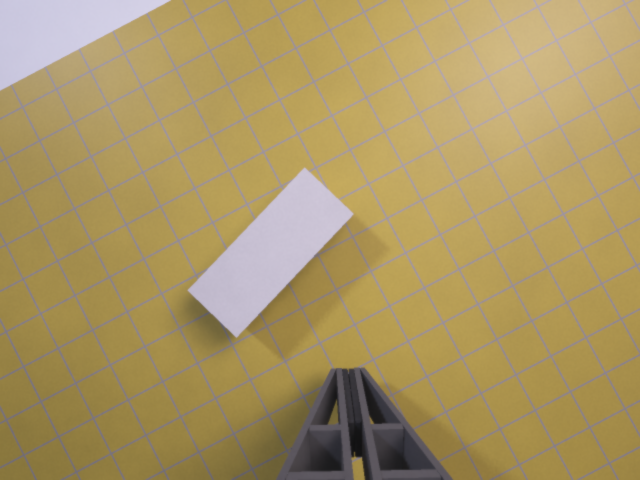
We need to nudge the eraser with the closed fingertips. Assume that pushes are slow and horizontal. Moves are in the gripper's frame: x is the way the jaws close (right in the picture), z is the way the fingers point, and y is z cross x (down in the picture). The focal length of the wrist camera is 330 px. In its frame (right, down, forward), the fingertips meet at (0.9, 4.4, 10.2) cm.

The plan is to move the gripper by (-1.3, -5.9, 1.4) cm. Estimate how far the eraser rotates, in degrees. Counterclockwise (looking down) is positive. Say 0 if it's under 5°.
38
